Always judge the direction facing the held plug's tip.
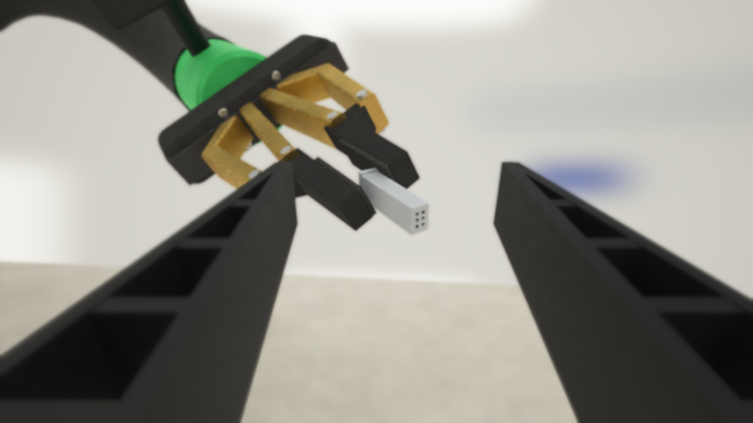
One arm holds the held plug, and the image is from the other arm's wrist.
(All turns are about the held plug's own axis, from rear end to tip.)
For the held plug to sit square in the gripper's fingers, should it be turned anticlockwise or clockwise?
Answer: Anticlockwise

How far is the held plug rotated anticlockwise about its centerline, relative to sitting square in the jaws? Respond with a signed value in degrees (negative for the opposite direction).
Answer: -26.8
